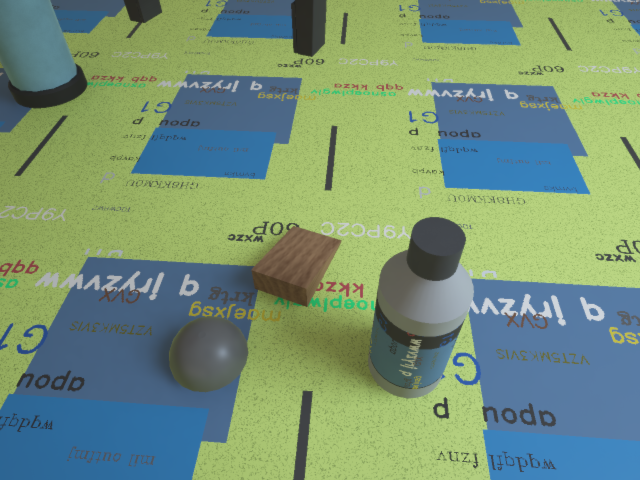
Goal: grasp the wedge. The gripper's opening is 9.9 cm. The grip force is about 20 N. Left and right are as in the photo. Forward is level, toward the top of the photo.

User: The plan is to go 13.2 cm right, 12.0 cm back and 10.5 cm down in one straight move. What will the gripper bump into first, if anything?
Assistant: The bottle
